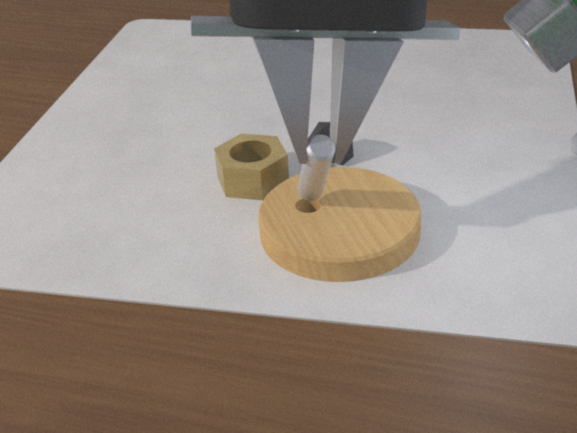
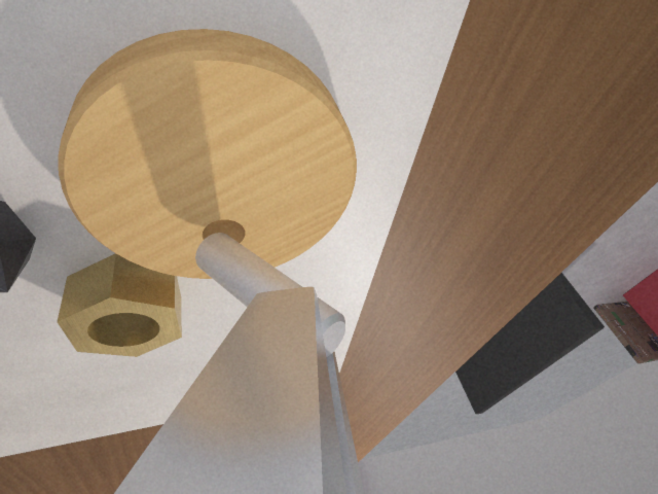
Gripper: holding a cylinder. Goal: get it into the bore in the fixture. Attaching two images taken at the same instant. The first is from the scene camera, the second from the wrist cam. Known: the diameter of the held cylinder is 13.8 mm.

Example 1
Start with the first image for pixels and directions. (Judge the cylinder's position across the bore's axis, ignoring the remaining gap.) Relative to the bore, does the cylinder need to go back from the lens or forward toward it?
Forward toward the lens, 4 mm.

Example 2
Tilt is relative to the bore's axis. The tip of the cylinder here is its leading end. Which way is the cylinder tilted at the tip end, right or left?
Left

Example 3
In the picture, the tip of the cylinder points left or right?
left

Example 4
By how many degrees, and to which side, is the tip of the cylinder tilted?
7° to the left

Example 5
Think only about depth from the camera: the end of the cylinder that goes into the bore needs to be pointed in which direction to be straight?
Toward the camera

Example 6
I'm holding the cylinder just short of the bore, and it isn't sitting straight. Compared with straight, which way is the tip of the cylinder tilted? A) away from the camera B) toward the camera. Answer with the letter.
A

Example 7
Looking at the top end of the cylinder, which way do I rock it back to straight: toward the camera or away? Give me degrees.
Away from the camera, 33°

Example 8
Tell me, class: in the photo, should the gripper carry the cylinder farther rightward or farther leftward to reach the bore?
It should carry it farther leftward.

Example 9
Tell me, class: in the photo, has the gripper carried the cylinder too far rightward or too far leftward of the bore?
It has carried it too far rightward.
